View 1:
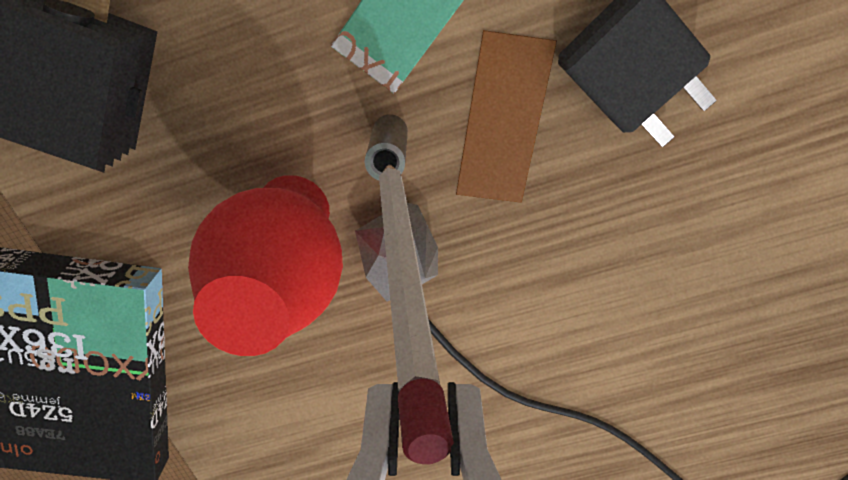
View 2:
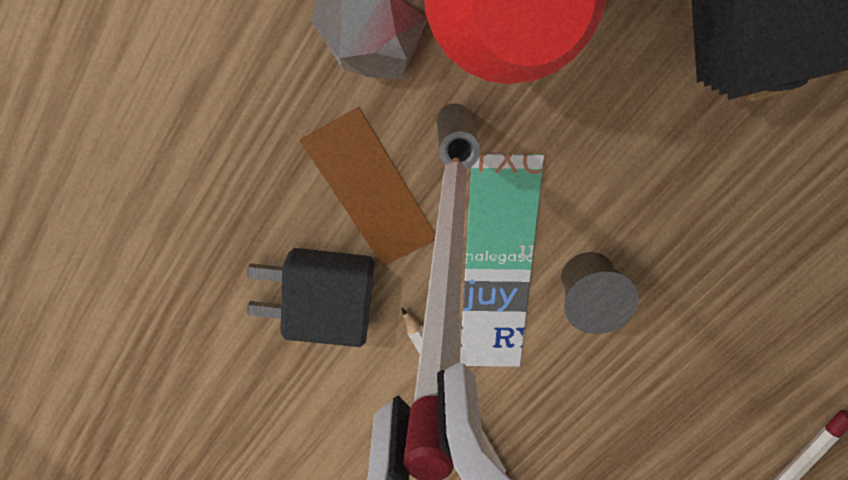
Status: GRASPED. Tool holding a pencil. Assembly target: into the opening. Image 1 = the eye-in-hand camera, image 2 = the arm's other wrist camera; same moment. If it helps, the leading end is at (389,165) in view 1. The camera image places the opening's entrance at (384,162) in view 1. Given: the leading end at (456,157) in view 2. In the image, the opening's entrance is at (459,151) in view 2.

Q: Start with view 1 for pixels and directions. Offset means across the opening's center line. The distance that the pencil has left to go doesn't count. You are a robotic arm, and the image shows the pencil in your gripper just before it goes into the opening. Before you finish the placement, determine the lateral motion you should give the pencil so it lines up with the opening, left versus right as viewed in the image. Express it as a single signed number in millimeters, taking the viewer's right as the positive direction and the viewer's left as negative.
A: -1.8 mm

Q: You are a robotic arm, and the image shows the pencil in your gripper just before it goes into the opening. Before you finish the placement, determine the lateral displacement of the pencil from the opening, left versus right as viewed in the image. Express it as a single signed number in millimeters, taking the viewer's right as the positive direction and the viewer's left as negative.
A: +1.8 mm

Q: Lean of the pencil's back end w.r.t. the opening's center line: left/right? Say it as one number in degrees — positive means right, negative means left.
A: 6

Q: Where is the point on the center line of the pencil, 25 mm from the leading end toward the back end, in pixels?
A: (392,189)

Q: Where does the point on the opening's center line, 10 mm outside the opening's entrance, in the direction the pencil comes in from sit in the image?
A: (383,171)

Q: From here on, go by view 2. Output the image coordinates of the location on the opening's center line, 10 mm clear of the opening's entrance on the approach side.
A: (461,160)

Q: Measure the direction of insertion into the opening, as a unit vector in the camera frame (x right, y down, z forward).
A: [0.00, -0.45, 0.89]

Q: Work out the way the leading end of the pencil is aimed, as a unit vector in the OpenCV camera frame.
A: [0.08, -0.50, 0.86]

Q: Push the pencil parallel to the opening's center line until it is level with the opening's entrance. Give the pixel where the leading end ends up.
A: (455,154)

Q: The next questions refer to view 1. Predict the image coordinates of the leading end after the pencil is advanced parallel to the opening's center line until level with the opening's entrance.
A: (389,162)
